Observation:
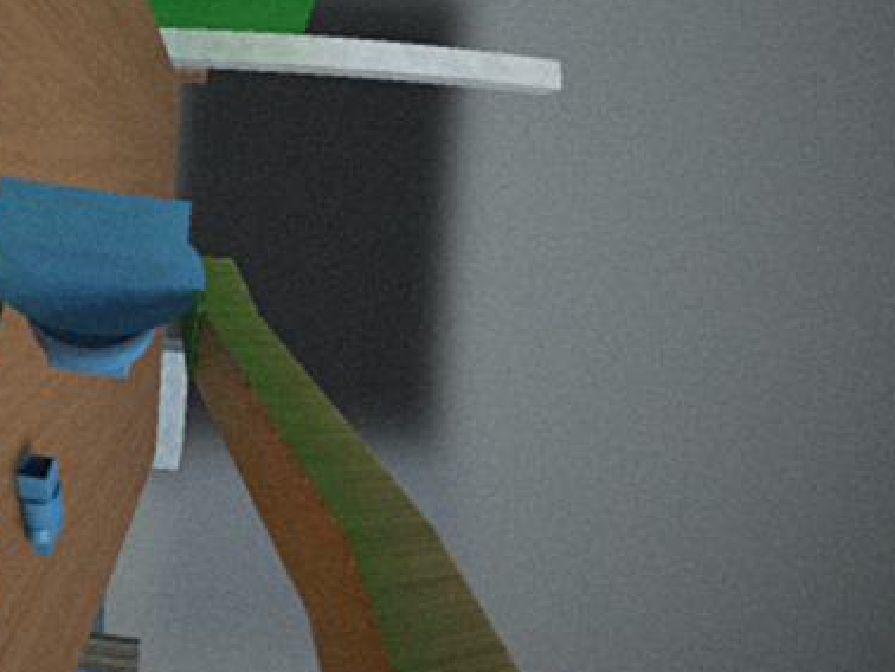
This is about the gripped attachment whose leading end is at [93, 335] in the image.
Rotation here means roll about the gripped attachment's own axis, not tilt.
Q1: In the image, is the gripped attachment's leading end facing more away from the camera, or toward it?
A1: Away
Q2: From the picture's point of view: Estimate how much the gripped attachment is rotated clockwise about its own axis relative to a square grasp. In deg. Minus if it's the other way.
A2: 5
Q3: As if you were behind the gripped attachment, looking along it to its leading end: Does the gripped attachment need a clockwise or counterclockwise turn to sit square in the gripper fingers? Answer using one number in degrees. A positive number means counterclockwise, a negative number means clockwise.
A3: 5
